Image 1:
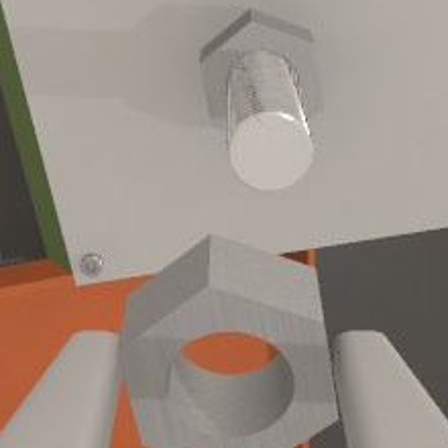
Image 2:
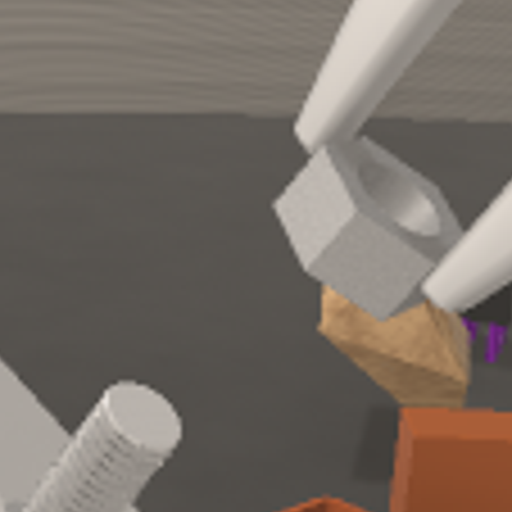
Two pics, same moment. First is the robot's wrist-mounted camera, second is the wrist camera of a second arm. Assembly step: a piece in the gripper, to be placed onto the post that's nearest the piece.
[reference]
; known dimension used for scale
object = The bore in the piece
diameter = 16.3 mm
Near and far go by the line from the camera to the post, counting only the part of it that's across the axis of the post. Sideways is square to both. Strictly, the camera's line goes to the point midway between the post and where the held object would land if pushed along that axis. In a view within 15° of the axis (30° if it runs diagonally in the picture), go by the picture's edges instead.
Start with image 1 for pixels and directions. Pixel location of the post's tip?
(270, 153)

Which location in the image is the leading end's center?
(230, 326)

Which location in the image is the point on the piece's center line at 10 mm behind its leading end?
(229, 369)

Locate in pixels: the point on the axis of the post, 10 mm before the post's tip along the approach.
(272, 173)

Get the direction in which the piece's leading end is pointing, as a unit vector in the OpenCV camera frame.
[0.01, -0.44, 0.90]

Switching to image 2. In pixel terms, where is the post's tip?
(144, 414)

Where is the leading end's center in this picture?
(347, 256)

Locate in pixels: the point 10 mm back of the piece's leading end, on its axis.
(385, 213)

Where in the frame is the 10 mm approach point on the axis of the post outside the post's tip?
(172, 377)

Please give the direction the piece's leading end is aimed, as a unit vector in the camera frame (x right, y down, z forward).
[-0.55, 0.56, 0.62]

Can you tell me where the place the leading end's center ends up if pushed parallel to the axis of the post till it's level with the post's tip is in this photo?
(199, 437)

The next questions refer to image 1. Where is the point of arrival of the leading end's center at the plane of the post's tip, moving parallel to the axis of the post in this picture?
(229, 196)

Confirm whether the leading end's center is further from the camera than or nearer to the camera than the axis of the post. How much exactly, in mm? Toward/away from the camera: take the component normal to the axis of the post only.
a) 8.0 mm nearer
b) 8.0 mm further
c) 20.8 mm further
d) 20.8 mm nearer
b

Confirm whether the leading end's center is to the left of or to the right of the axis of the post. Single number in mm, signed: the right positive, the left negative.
-7.8

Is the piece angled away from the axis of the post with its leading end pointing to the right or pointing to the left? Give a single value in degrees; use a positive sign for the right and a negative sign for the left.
1

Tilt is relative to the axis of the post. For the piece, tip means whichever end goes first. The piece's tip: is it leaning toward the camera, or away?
toward

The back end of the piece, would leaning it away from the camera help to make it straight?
No

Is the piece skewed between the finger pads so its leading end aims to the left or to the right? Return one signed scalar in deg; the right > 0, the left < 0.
1
